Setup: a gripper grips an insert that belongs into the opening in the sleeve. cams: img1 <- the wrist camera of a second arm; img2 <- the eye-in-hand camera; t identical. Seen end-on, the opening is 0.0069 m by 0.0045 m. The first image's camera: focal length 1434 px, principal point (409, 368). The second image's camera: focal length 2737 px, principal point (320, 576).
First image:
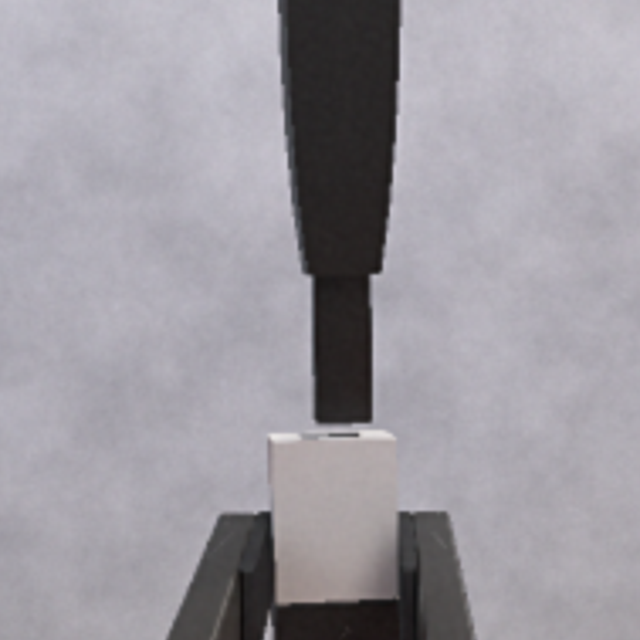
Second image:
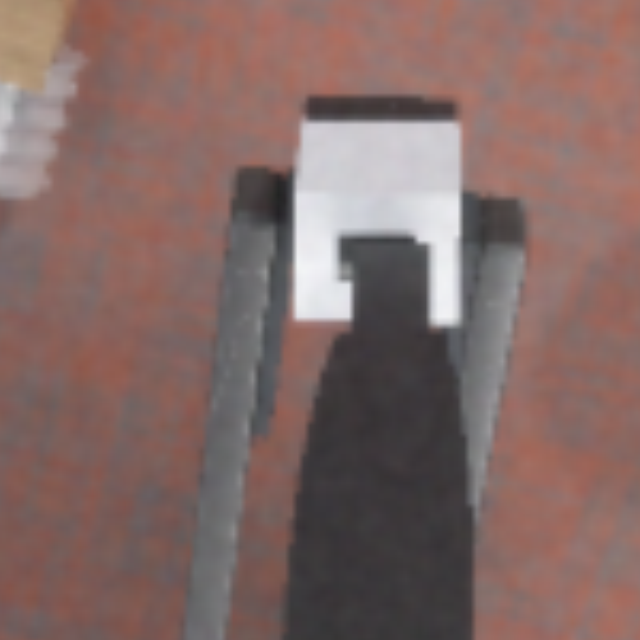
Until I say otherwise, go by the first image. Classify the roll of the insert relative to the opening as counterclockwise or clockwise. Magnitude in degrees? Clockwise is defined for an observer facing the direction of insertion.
Counterclockwise, 1°
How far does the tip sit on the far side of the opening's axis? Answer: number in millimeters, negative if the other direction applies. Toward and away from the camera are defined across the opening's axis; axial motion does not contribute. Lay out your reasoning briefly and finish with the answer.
The first image: tip at (342, 421), opening at (330, 435)
The second image: tip at (393, 263), opening at (376, 258)
Let g be the gap along the axis, d the offset away from the first image's camera, and s the offset to the right in the first image
s ≈ 1.5 mm
In the first image it looks 1.7 mm out along the axis: 1.0 g + 0.08 d = 1.7
In the second image it looks 0.3 mm out along the axis: 0.38 g - 0.92 d + 0.05 s = 0.3
Solving: g = 1.7 mm, d = 0.4 mm
Answer: 0.4
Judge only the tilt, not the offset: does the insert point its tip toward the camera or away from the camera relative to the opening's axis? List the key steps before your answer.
If it were straight, the insert would be seen about 86° from end-on
It's seen about 80° from end-on
Its rear end leans 86 - 80 = 6° toward the camera, so its tip points away from the camera
Answer: Away
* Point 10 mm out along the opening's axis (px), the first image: (328, 351)
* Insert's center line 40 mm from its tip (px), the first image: (339, 77)
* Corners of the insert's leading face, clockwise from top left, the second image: (354, 241), (432, 241), (432, 284), (355, 284)
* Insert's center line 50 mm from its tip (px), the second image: (382, 600)
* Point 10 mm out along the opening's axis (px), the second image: (373, 304)
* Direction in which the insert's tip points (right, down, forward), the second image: [0.04, -0.57, 0.82]
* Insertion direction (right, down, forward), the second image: [0.04, -0.48, 0.87]
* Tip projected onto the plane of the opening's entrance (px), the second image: (394, 255)
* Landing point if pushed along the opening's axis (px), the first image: (342, 435)
